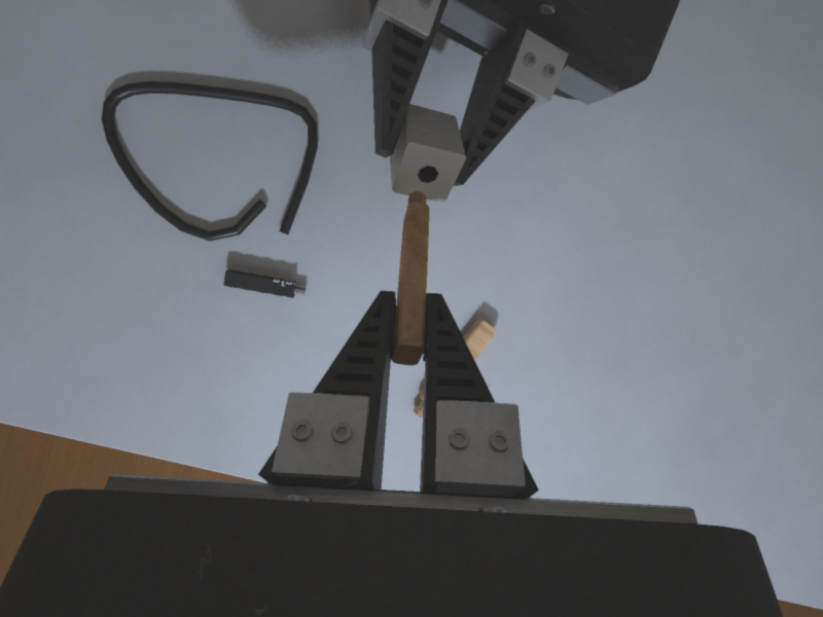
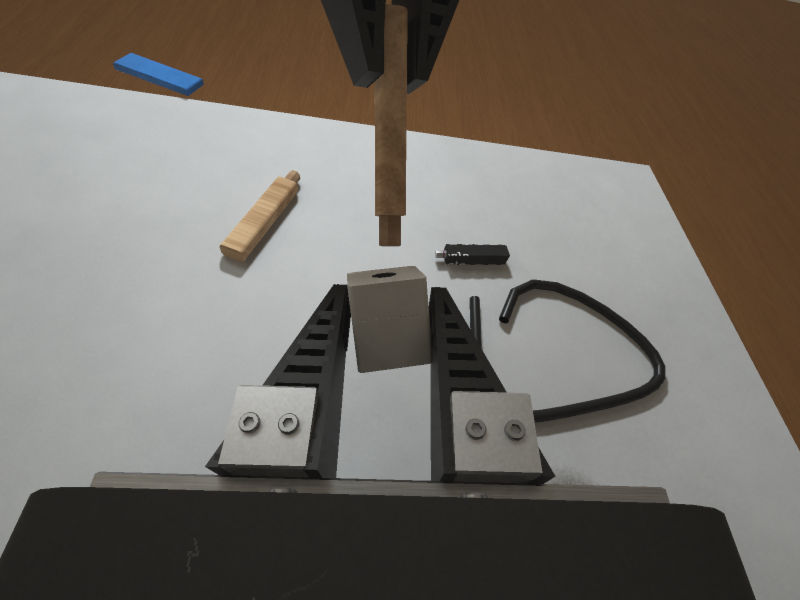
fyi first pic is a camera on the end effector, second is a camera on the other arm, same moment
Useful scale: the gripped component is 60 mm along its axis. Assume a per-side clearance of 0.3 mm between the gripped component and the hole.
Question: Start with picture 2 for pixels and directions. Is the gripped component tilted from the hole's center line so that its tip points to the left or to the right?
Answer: left
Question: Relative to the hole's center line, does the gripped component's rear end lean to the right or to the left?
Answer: right
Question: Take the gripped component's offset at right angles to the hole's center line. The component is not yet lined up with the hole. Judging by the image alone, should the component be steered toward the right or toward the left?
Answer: Toward the left
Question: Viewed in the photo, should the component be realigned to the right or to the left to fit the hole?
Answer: Left
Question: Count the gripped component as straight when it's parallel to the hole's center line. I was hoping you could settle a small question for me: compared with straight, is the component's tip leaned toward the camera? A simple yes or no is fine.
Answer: Yes
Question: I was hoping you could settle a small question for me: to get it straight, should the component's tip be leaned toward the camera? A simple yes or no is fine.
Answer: No
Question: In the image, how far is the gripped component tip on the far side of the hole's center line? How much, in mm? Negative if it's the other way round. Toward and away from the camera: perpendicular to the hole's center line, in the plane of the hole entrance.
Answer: 5.1
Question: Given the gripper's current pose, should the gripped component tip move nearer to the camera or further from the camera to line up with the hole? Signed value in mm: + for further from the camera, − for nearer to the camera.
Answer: -5.1
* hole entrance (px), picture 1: [427, 174]
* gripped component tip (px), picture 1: [417, 197]
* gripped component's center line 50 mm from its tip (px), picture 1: [409, 321]
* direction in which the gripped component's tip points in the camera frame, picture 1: [0.05, -0.83, 0.55]
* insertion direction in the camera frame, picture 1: [-0.07, -0.81, 0.58]
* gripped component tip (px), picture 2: [389, 246]
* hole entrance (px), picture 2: [384, 275]
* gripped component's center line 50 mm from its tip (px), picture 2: [390, 59]
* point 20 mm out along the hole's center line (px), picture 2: [376, 202]
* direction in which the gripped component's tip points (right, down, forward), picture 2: [-0.01, 0.99, 0.16]
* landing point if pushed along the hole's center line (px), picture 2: [392, 271]
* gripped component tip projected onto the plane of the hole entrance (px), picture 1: [415, 184]
